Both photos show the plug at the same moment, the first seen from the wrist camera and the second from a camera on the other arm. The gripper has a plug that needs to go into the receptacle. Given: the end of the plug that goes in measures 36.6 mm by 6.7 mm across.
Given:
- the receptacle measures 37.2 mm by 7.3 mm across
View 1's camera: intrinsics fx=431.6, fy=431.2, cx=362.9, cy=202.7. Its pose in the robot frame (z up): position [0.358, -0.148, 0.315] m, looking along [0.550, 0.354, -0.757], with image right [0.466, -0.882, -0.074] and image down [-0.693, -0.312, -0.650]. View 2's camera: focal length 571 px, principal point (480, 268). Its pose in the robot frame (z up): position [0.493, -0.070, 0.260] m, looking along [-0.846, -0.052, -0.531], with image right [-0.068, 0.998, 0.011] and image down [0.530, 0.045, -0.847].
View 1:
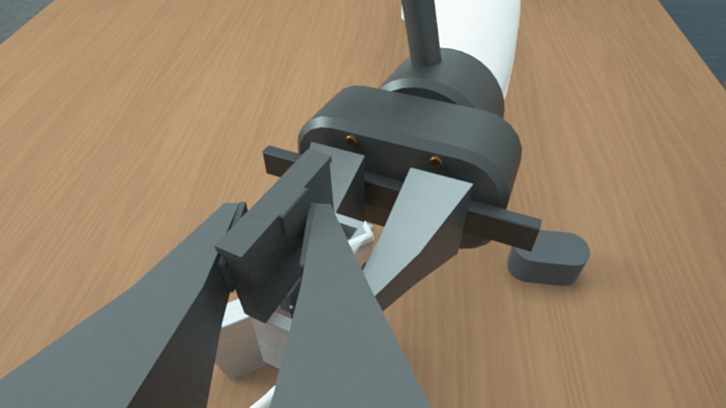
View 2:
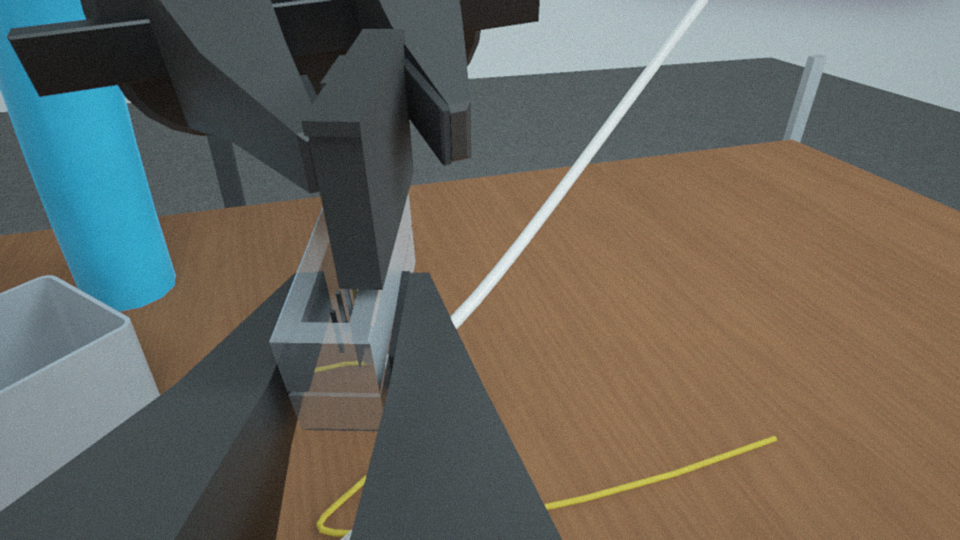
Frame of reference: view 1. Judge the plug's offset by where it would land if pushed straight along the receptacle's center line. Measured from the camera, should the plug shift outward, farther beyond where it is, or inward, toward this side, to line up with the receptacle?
Outward

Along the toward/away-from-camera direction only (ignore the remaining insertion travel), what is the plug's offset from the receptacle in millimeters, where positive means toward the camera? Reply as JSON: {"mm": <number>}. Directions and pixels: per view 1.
{"mm": 0.6}
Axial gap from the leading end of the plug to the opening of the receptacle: 1.1 mm
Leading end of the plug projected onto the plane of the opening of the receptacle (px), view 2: (382, 228)
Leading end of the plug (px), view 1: (294, 268)
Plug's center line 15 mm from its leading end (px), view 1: (286, 232)

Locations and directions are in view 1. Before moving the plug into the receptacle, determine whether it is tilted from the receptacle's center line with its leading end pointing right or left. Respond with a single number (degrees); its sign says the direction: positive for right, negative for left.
2

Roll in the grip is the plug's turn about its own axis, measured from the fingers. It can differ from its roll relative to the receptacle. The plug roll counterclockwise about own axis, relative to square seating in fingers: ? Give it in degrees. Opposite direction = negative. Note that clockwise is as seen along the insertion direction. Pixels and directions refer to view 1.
-26
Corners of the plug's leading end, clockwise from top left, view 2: (381, 172), (413, 173), (382, 291), (339, 290)
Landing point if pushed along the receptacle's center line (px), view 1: (294, 270)
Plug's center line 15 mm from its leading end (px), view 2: (371, 146)
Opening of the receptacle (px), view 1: (318, 265)
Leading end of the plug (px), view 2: (381, 223)
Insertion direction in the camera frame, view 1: [0.00, 0.75, 0.66]

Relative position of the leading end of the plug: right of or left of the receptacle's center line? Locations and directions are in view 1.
Left
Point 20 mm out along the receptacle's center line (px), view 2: (328, 140)
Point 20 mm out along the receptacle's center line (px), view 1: (313, 214)

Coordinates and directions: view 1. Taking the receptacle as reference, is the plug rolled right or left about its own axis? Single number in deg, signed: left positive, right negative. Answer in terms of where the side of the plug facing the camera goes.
1
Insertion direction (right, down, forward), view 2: [0.00, 0.75, 0.66]

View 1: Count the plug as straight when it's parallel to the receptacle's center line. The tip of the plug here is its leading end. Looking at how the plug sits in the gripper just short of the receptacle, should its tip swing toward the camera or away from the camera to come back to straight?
Its tip should swing 2° toward the camera.

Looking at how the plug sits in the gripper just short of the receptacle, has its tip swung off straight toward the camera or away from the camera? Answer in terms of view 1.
Its tip has swung 2° away from the camera.
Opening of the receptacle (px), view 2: (349, 244)
